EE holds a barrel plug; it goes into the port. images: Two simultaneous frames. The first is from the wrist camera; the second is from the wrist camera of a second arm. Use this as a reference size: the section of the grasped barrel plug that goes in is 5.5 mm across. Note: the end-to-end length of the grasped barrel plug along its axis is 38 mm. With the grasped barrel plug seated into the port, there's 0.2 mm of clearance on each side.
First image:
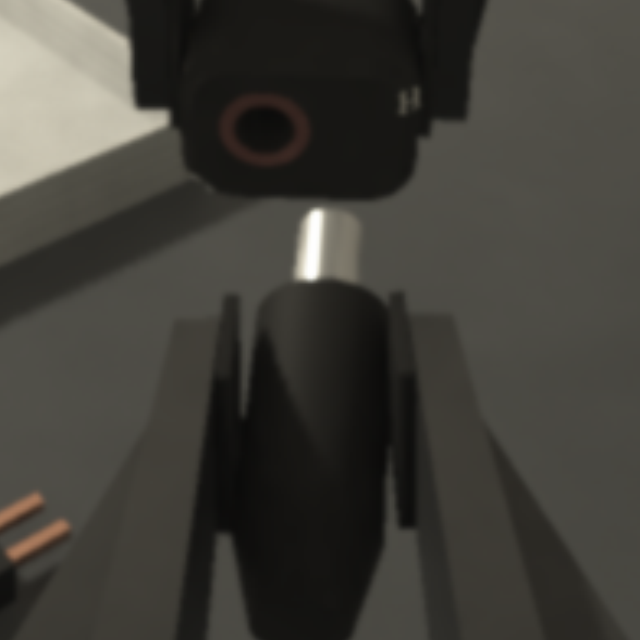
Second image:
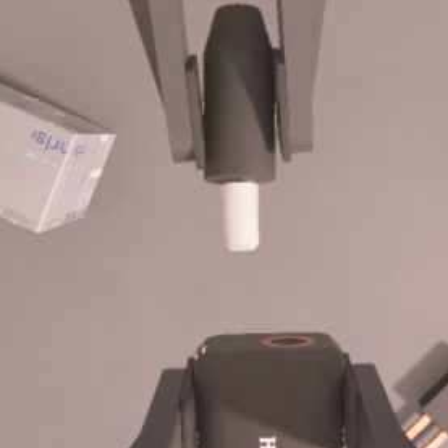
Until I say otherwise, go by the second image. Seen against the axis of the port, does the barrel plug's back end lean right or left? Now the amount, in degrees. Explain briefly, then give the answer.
Tip at [240, 249]
30 mm back along its center line: [238, 61]
If it were straight, that would be at [235, 55]
The difference has a component of 2.0 px right
At about 6.39 px/mm, that's 2.0 / 6.39 = 0.3 mm
Its back end leans asin(0.3 / 30) = 1° that way, so its tip points left
So: 1 degree right
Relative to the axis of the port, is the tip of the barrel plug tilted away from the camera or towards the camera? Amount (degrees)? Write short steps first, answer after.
Tip at [240, 249]
30 mm back along its center line: [238, 61]
If it were straight, that would be at [235, 55]
The difference has a component of 4.3 px away from the camera
At about 1.1 px/mm, that's 4.3 / 1.1 = 3.9 mm
Its back end leans asin(3.9 / 30) = 7° that way, so its tip points towards the camera
So: 7 degrees towards
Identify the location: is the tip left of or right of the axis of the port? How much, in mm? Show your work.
Tip at [240, 249], port at [288, 341]
Gap along the axis ≈ 14.9 mm
Pushed straight in, it lands at [243, 344]
Its miss has a component of 45.1 px left
Scale that way ≈ 6.34 px/mm
Offset = 45.1 / 6.34 = 7.1 mm
So: 7.1 mm left
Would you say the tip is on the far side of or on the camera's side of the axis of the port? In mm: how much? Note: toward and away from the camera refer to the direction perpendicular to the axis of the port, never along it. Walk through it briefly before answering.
The second image: tip at [240, 249], port at [288, 341]
The first image: tip at [331, 223], port at [264, 129]
Let g be the gap along the axis, d the offset away from the second image's camera, and s the offset to the right in the second image
s ≈ -7.1 mm
In the second image it looks 14.4 mm out along the axis: 0.98 g + 0.19 d + 0.01 s = 14.4
In the first image it looks 7.4 mm out along the axis: 0.6 g + 0.79 d + 0.09 s = 7.4
Solving: g = 15.0 mm, d = -1.2 mm
So: 1.2 mm to the camera's side
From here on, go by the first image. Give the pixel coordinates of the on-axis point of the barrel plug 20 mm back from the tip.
[317, 413]
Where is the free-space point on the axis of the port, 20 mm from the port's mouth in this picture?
[245, 269]
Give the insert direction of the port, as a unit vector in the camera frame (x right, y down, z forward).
[0.03, -0.54, 0.84]
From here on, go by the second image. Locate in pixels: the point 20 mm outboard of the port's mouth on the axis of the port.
[285, 215]
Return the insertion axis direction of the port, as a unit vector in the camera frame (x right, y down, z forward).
[0.02, 1.00, 0.05]
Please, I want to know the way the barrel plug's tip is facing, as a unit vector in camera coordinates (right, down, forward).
[0.01, 1.00, -0.08]
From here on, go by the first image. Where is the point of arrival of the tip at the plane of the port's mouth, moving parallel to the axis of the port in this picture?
[338, 123]
